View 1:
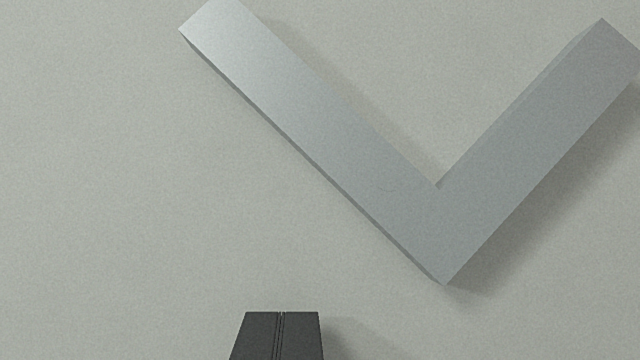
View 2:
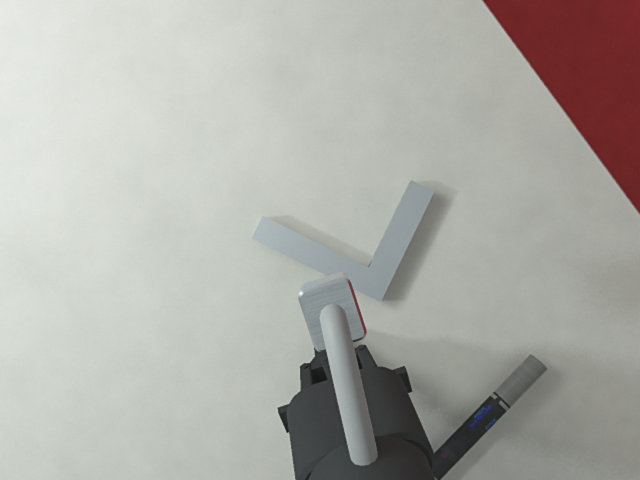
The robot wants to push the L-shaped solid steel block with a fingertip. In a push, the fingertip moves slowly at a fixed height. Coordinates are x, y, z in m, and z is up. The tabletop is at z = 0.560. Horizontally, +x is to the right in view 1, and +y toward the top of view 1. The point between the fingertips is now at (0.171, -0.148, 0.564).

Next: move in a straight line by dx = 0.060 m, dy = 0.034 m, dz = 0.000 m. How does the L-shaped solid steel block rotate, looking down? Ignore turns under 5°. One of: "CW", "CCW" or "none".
CCW
